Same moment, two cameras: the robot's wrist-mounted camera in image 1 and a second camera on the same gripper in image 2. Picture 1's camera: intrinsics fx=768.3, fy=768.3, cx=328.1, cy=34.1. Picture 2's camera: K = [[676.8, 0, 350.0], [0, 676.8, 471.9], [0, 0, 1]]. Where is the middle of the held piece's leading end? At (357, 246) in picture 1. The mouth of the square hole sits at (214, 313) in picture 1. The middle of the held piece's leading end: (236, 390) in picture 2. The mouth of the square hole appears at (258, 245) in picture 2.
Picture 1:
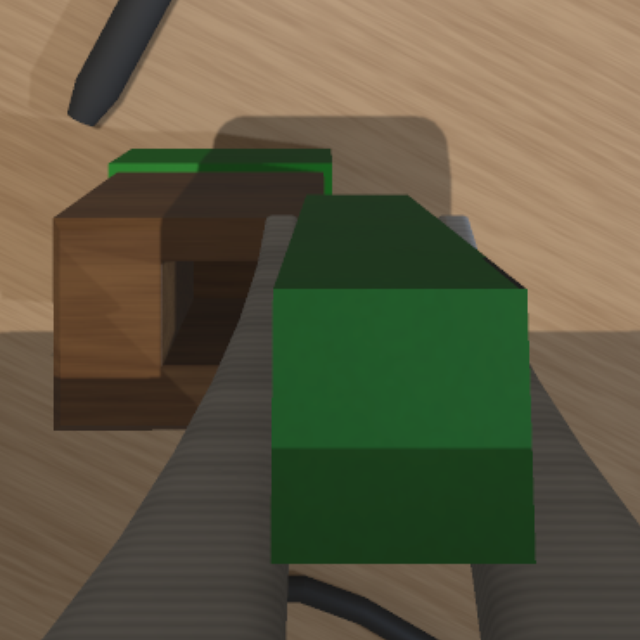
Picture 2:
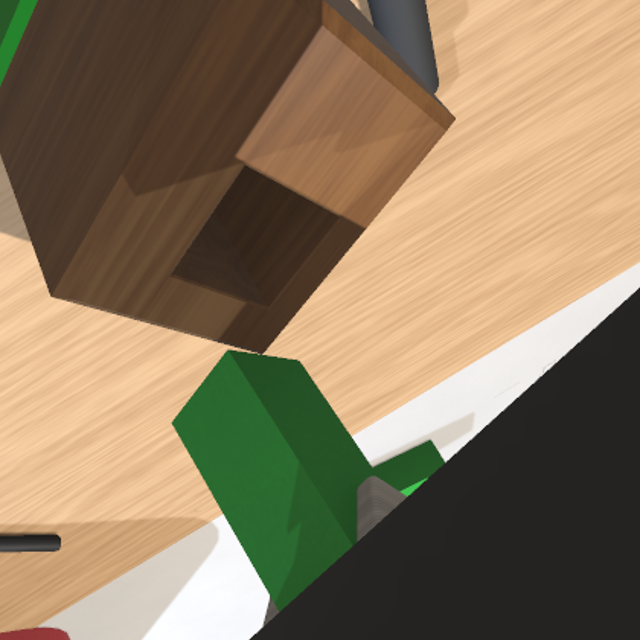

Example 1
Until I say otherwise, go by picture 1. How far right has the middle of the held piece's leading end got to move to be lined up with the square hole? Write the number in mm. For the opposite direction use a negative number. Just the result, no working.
-18.7

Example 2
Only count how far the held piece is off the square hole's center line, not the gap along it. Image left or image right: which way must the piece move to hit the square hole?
Image left

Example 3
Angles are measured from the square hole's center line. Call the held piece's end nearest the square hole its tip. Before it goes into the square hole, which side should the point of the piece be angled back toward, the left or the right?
It should be angled back toward the left.

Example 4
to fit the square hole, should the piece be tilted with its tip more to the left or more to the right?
left
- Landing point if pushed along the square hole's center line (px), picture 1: (356, 241)

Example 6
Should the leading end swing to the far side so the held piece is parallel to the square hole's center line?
No
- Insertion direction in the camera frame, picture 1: [-0.01, -0.01, 1.00]
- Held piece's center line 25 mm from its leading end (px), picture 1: (365, 280)

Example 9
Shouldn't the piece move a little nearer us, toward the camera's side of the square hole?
No

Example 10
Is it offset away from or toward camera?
Toward
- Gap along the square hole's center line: 2.2 mm
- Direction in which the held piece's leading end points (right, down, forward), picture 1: [0.00, 0.13, 0.99]
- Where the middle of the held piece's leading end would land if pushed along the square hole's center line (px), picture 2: (231, 379)
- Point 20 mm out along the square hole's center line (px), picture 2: (331, 370)
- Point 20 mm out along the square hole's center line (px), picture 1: (190, 377)
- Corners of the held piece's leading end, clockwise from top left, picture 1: (306, 194), (407, 194), (408, 298), (306, 298)
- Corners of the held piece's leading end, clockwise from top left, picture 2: (227, 349), (299, 360), (244, 424), (171, 422)
